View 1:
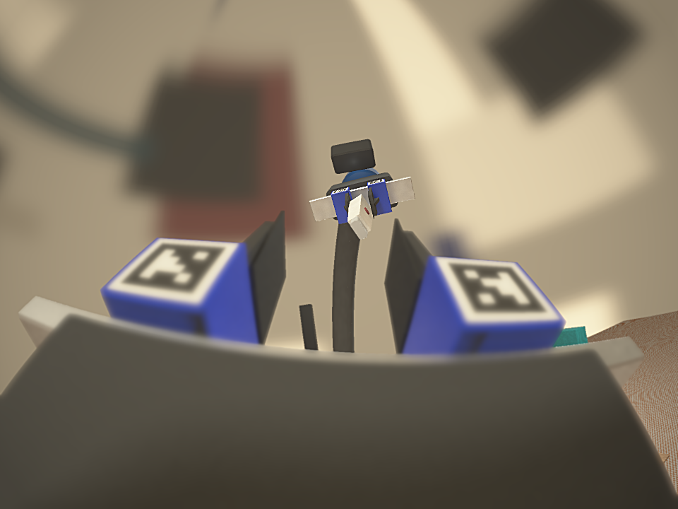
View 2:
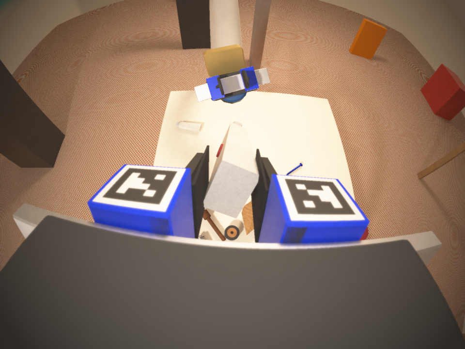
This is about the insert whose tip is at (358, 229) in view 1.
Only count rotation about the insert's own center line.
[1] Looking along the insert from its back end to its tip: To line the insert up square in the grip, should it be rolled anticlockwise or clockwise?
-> anticlockwise
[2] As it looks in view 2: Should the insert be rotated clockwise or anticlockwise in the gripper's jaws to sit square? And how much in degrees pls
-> anticlockwise, 20°
